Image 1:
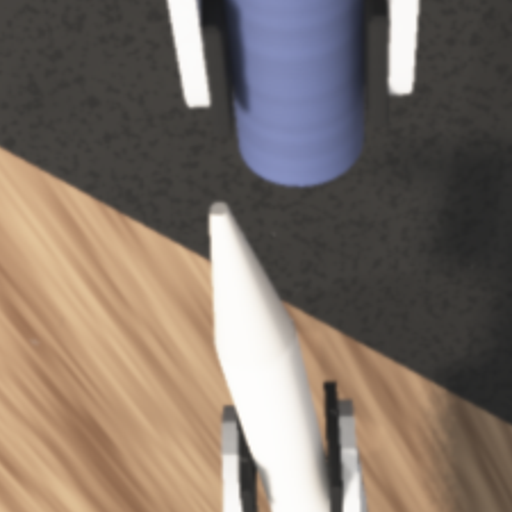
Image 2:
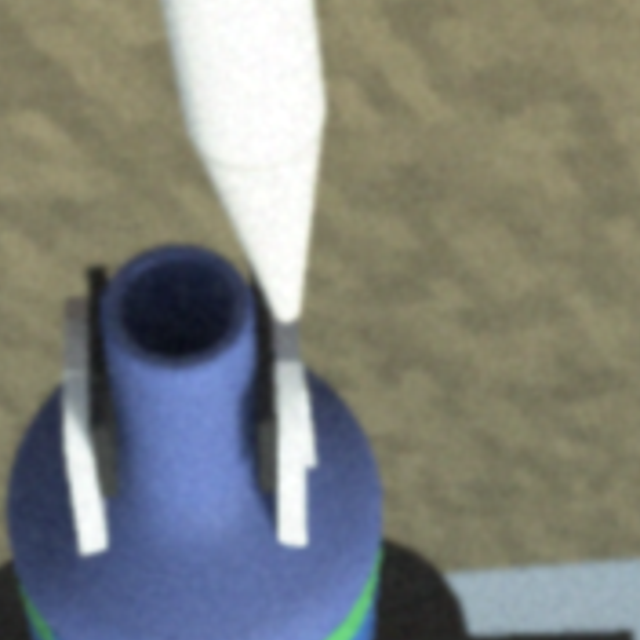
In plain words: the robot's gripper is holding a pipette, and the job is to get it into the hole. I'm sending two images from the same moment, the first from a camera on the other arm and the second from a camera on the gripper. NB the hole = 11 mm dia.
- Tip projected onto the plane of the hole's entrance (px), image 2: (286, 342)
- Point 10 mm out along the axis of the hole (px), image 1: (304, 198)
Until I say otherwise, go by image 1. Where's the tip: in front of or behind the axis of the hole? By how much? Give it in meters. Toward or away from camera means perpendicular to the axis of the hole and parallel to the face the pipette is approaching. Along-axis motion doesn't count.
In front, 0.0039 m
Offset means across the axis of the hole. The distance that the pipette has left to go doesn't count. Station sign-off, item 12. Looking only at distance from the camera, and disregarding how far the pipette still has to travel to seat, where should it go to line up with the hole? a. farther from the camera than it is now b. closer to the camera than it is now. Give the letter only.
a
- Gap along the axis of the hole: 0.0059 m
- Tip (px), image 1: (218, 209)
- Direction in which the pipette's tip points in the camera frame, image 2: [0.16, 0.58, 0.80]
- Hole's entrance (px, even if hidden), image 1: (301, 140)
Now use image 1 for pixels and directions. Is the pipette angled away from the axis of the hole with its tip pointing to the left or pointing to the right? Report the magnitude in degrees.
Left, 5.0 degrees
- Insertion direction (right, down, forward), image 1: [-0.07, -0.59, -0.81]
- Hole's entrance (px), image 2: (176, 305)
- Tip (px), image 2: (286, 310)
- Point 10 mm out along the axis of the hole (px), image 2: (171, 248)
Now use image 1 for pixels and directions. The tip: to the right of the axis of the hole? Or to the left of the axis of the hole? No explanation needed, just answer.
Left
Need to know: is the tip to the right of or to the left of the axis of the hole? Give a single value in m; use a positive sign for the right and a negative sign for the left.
-0.0100
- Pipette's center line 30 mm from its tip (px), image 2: (252, 99)
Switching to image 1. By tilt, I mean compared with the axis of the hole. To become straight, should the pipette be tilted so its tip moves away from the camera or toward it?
It should be tilted so its tip moves away from the camera.
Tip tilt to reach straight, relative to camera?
3.0° away from the camera.
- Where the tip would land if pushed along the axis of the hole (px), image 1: (214, 175)
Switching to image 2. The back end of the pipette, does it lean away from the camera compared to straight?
Yes
